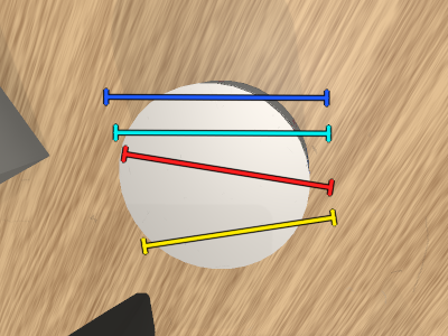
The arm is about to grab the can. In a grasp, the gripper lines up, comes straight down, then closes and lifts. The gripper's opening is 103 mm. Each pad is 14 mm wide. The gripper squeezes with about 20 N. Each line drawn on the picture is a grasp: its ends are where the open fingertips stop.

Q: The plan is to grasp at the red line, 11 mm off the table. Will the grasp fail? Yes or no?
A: No
